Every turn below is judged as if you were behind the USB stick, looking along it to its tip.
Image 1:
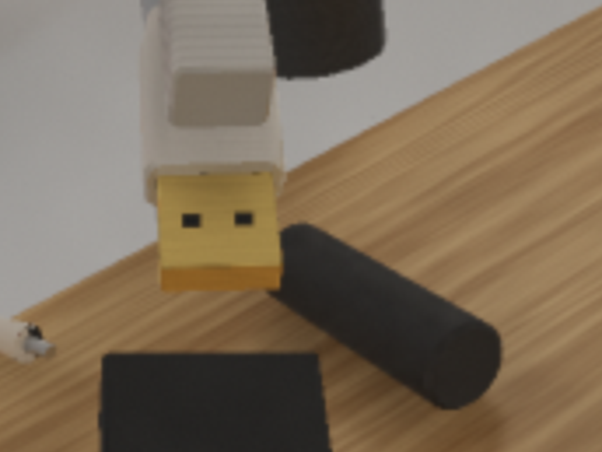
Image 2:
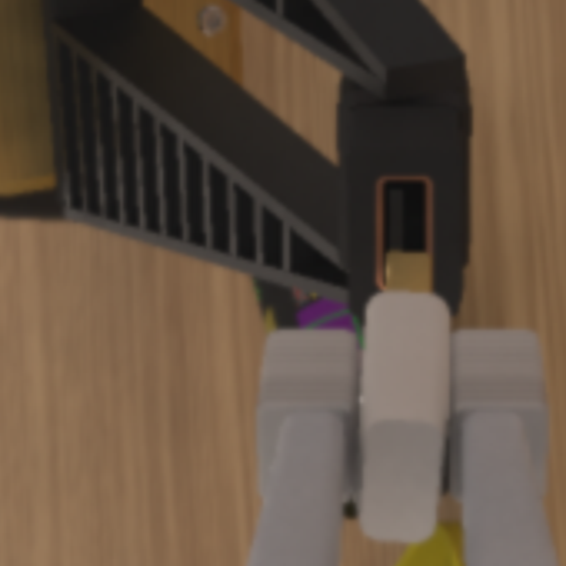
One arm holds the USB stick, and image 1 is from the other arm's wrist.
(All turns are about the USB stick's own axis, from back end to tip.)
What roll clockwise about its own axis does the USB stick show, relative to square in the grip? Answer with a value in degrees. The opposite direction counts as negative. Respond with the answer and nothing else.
3.9
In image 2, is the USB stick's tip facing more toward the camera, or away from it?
away
